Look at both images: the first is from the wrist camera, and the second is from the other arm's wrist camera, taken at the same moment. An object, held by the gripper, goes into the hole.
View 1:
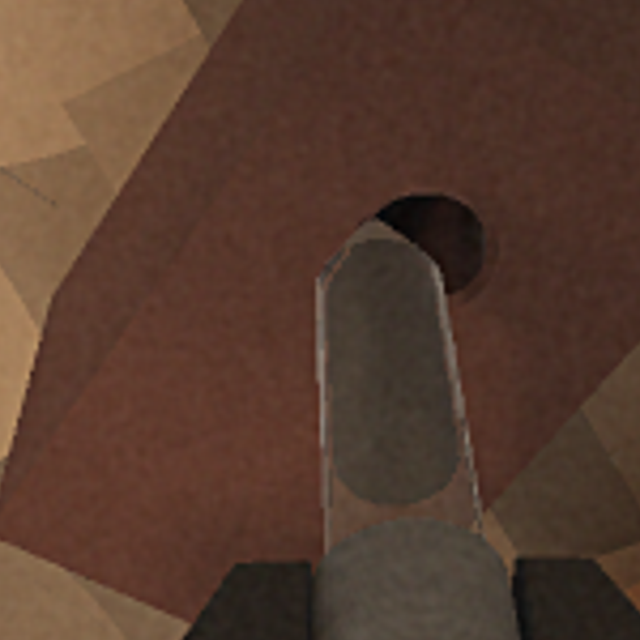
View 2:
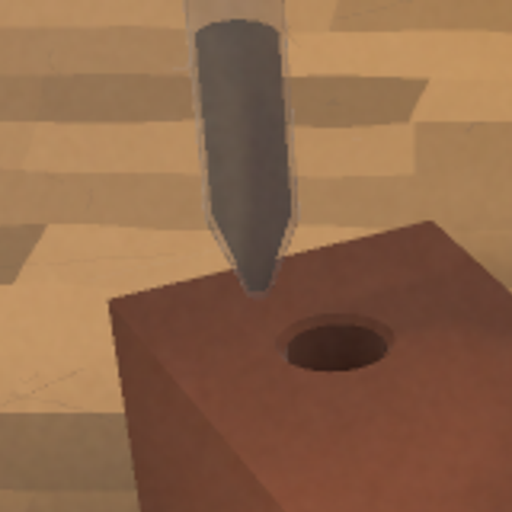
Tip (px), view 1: (373, 232)
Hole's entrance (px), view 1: (424, 254)
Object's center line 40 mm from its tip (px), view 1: (409, 590)
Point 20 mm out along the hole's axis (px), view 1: (442, 391)
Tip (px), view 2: (258, 294)
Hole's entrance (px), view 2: (335, 341)
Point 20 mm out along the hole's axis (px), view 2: (319, 169)
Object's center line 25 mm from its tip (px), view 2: (239, 67)
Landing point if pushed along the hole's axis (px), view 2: (264, 348)
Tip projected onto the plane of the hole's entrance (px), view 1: (370, 194)
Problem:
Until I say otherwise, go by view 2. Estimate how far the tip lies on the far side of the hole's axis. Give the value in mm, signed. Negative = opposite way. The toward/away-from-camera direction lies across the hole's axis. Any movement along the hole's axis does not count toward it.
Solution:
-0.3
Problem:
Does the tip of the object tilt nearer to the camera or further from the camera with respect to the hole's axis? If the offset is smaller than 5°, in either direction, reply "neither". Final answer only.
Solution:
neither
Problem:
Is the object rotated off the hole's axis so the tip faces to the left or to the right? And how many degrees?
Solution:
Left, 1°
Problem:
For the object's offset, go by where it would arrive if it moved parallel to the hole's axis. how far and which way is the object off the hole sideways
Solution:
7.7 mm left
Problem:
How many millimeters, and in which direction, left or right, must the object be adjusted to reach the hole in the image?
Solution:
7.7 mm, right
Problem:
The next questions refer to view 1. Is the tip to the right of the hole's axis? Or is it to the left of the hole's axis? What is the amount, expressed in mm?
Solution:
Left, 4.1 mm
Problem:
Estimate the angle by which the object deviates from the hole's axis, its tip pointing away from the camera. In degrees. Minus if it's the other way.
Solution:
-1
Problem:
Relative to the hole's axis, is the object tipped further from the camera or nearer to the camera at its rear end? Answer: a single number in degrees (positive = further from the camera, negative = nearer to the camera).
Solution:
1
